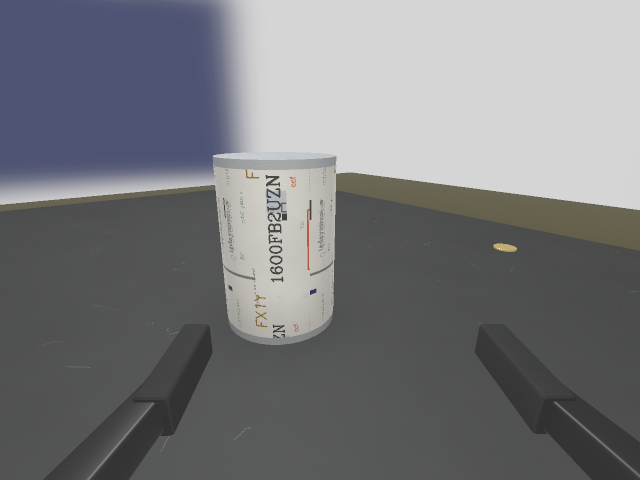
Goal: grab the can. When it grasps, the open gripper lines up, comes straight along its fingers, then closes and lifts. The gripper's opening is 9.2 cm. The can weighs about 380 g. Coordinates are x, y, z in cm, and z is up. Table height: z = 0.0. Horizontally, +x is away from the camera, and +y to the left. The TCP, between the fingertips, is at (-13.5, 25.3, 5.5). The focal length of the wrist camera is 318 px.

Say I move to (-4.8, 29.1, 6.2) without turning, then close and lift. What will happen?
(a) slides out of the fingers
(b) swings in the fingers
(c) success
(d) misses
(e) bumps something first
a

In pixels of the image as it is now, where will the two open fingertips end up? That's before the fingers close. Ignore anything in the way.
(194, 239) and (348, 239)
